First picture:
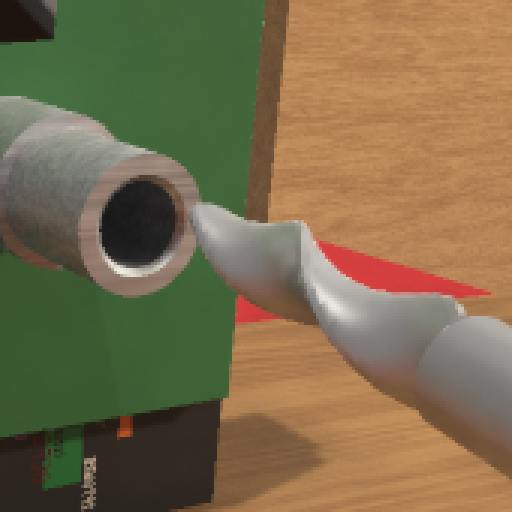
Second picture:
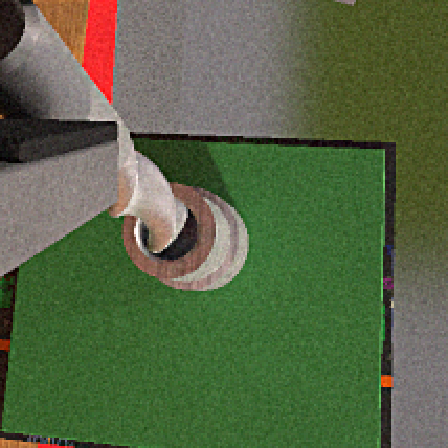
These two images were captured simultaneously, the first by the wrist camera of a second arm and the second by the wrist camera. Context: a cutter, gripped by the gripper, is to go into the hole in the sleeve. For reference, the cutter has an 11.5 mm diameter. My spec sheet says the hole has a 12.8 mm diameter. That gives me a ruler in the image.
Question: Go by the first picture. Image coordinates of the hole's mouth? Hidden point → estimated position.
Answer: (142, 226)
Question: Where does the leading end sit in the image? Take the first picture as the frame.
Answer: (221, 230)
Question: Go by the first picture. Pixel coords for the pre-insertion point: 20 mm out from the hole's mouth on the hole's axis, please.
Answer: (224, 260)
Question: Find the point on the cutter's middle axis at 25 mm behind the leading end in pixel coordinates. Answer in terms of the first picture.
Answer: (320, 288)
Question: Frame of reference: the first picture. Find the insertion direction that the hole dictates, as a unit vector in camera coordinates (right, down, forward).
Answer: [-0.50, -0.35, 0.79]
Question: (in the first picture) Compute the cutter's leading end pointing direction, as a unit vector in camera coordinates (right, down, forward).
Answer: [-0.36, -0.40, 0.85]
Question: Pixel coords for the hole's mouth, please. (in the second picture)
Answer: (168, 230)
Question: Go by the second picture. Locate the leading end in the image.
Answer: (167, 228)
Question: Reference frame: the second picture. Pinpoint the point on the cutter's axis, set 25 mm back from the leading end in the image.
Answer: (136, 194)
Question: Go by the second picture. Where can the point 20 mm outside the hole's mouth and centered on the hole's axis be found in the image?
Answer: (148, 222)
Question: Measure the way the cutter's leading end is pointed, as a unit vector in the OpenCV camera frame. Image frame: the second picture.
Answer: [0.22, 0.38, 0.90]
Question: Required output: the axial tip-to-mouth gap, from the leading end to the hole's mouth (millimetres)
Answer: 18.0
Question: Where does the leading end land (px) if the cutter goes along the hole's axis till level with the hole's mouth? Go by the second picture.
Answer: (184, 234)
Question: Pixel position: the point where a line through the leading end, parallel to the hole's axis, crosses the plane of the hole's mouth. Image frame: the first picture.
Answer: (148, 201)
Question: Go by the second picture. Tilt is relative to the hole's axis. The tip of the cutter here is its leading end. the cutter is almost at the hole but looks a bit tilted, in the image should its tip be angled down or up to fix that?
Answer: its tip should be angled up.
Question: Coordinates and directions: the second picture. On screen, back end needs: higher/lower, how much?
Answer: Lower, 9°
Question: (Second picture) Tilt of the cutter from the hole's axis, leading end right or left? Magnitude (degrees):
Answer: 1° right
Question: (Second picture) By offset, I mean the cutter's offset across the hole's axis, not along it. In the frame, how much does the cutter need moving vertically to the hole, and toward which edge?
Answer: 1.0 mm, toward the top edge
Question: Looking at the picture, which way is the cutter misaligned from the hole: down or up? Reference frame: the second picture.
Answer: Down
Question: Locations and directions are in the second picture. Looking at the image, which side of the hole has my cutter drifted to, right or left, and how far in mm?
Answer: Right, 3.4 mm
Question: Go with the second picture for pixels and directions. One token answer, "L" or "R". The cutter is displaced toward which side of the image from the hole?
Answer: R
